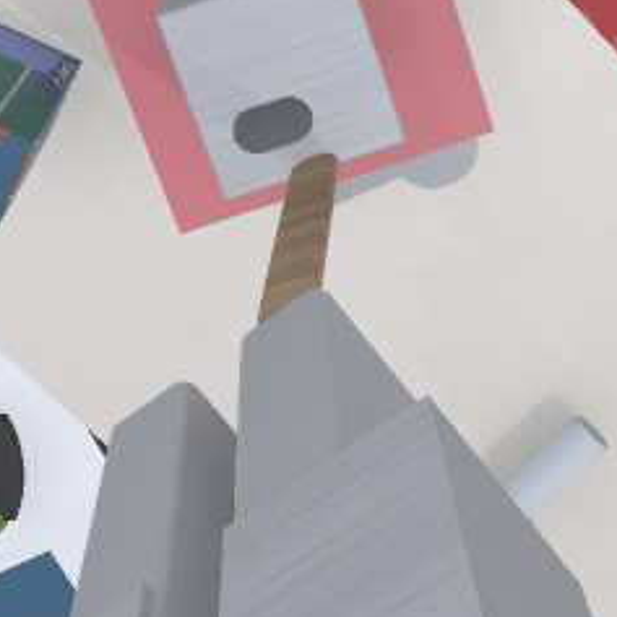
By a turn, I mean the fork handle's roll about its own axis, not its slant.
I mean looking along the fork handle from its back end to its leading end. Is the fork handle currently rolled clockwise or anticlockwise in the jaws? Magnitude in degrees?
clockwise, 15 degrees
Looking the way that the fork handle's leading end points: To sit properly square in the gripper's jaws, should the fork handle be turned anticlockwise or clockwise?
anticlockwise
